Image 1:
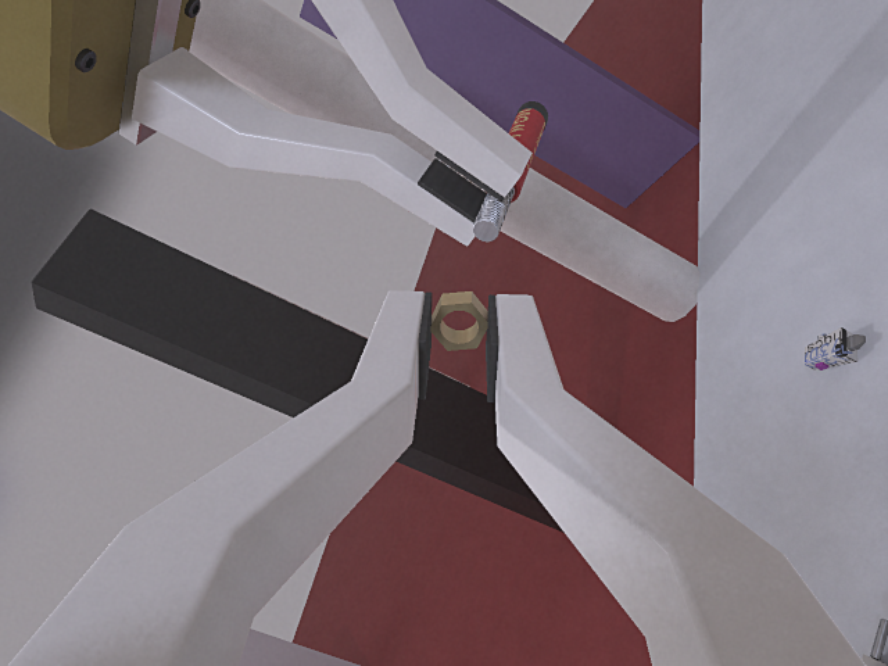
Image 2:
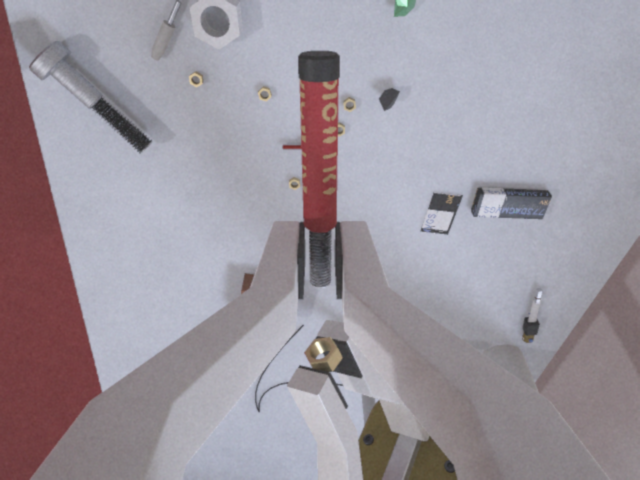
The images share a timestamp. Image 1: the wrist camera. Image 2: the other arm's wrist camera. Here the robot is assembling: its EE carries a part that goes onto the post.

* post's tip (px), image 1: [485, 231]
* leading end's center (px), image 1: [459, 314]
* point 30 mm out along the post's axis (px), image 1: [448, 320]
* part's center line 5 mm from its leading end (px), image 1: [459, 327]
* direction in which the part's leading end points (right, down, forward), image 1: [0.04, -0.49, 0.87]
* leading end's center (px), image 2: [320, 349]
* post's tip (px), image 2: [320, 282]
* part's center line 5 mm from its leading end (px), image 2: [325, 359]
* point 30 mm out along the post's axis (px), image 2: [321, 361]
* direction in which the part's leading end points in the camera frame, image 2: [-0.33, -0.76, -0.55]
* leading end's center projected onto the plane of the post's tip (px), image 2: [319, 278]
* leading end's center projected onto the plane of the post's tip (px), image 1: [491, 236]

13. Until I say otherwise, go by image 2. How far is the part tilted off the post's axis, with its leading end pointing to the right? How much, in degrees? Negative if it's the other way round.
-19

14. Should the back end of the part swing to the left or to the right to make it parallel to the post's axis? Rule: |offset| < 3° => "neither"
left

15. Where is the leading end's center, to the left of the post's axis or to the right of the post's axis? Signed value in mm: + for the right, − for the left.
-0.2

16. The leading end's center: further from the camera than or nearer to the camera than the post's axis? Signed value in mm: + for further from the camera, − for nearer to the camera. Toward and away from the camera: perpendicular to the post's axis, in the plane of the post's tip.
1.6

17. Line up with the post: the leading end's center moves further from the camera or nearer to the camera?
nearer

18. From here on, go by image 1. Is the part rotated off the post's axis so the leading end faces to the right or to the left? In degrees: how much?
9° left

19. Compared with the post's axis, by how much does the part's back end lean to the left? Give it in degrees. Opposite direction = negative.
-9
